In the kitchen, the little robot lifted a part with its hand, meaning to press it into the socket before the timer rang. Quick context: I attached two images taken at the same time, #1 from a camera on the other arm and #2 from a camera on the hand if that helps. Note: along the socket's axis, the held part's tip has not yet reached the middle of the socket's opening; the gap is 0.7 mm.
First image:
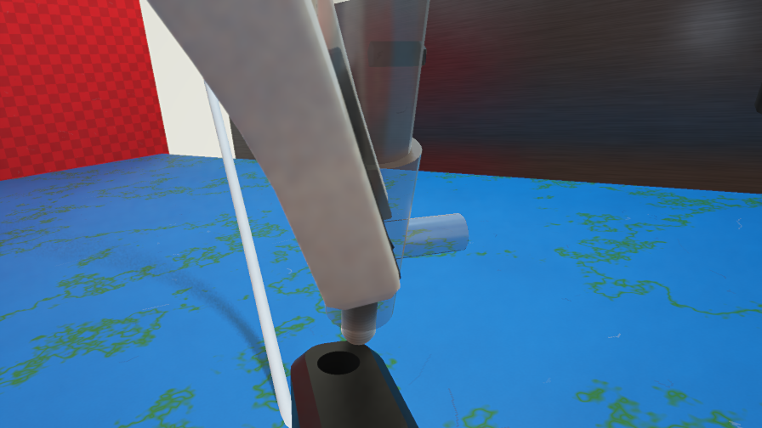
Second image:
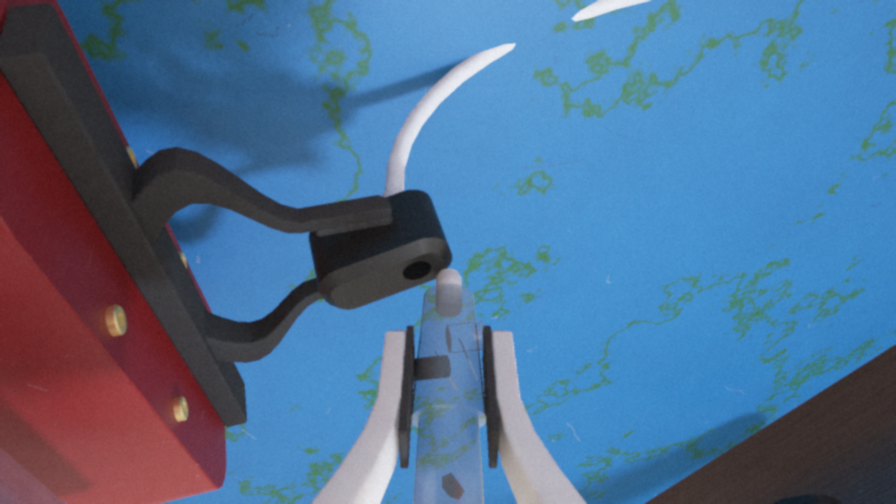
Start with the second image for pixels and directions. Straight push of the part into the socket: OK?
Not yet. Swing the part's back end 16° right, pivoting on its tip. Move the part 6 mm left and 4 mm closer to the camera. Then guide it straight in.
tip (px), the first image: [358, 334]
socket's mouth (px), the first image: [338, 362]
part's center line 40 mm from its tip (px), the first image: [369, 77]
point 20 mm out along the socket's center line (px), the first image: [338, 227]
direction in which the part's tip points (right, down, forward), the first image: [-0.06, 0.86, 0.51]
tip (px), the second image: [448, 274]
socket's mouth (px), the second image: [417, 270]
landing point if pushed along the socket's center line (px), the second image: [447, 271]
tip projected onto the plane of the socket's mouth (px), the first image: [358, 338]
